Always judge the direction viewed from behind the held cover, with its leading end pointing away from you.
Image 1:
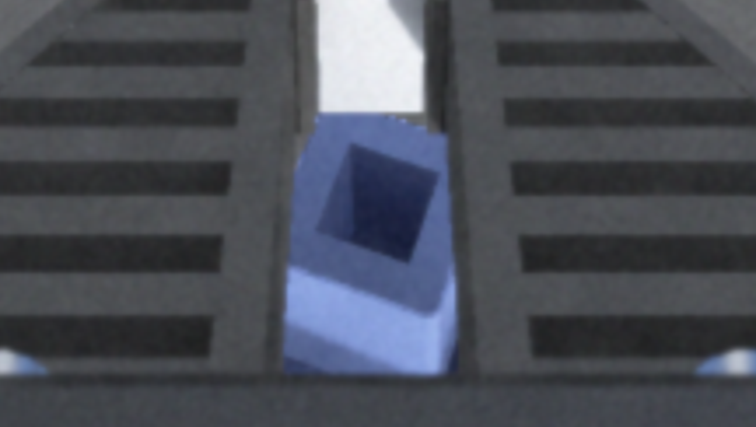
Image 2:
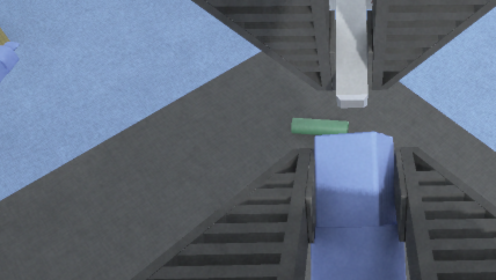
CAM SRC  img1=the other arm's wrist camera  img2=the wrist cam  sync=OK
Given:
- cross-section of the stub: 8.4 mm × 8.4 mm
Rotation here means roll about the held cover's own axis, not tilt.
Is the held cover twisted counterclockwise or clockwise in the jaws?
counterclockwise

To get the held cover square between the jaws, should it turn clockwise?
yes
